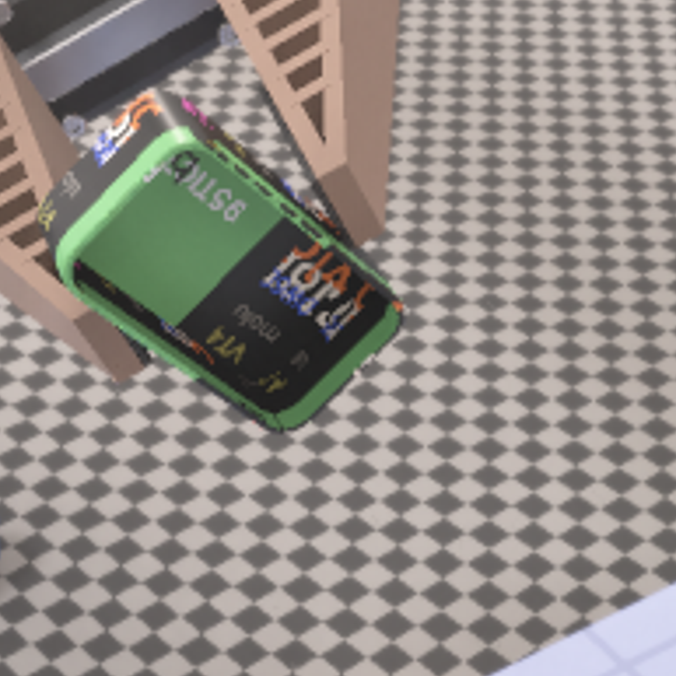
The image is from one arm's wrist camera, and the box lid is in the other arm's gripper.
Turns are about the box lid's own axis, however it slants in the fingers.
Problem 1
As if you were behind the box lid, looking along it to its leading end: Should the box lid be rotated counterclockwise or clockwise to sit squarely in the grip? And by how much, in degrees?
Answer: Counterclockwise, 16°
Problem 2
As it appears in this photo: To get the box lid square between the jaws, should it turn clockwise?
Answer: Yes
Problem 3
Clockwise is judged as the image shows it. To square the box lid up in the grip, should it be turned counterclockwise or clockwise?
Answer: Clockwise
